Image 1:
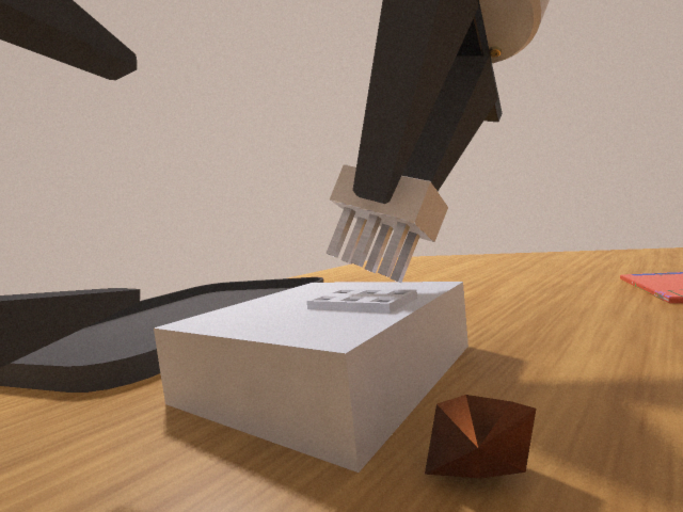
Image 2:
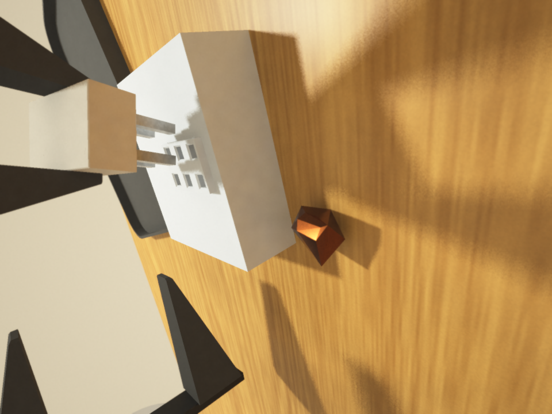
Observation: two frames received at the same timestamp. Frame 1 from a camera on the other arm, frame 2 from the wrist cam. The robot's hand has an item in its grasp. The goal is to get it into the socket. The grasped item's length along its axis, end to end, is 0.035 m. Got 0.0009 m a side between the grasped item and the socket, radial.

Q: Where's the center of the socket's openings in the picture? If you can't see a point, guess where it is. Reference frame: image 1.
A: (361, 295)
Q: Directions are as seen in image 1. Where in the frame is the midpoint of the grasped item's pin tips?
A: (363, 268)
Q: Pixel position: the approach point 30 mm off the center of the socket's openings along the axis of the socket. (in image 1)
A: (352, 212)
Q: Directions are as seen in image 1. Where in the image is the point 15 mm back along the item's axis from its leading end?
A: (377, 232)
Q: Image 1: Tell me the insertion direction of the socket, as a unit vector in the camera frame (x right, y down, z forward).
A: [0.11, 0.99, 0.09]
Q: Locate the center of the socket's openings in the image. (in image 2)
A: (183, 167)
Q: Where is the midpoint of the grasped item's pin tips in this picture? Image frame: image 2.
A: (152, 148)
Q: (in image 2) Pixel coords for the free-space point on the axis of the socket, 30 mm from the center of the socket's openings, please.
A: (109, 190)
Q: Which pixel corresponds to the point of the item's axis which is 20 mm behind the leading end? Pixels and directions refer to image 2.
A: (103, 140)
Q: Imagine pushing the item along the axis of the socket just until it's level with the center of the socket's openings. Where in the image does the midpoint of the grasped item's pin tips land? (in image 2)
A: (171, 143)
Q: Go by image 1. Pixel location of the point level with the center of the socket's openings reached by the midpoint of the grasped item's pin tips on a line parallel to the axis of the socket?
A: (365, 289)
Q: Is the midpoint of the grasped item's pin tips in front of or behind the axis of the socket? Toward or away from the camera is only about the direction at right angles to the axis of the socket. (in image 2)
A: behind
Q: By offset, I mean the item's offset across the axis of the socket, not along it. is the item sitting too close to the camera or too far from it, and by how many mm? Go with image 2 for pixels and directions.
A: too far from the camera, 3.6 mm
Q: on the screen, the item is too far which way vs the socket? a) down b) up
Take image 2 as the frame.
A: b
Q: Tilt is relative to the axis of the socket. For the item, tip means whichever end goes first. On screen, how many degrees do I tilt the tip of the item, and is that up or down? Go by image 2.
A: 19.3°, up
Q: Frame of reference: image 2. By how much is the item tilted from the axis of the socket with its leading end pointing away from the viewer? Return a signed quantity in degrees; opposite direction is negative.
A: 21.7
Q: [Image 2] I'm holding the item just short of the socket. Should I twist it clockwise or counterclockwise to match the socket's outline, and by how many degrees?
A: Clockwise, 1.9 degrees.
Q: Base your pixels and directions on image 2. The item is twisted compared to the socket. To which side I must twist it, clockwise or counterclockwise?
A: Clockwise
